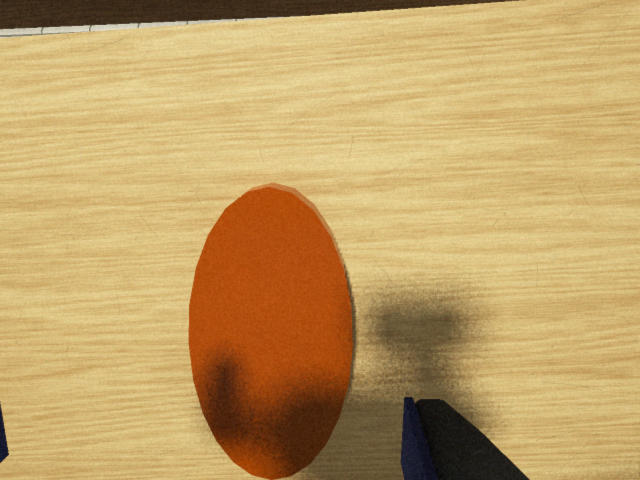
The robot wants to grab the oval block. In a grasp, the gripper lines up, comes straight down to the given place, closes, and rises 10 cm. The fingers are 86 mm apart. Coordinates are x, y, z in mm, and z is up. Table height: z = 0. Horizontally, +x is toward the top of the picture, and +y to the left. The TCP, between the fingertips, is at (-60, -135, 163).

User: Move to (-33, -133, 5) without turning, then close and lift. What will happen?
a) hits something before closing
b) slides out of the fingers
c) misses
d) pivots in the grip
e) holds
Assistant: b

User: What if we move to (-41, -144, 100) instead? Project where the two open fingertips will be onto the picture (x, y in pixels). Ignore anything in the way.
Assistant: (146, 260) and (404, 263)

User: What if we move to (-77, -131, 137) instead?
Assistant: (62, 420) and (372, 426)

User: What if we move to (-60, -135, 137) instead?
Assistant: (68, 363) and (387, 368)
